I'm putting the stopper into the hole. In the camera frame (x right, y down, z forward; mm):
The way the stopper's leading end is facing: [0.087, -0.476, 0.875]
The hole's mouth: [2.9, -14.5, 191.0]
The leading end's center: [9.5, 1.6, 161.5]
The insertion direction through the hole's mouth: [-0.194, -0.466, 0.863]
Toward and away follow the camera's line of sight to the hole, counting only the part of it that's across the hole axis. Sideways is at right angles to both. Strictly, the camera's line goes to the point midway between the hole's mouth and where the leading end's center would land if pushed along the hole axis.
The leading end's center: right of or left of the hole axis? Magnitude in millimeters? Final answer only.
0 mm
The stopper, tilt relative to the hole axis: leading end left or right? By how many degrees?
Right, 15°
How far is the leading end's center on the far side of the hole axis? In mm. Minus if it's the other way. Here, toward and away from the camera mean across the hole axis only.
0
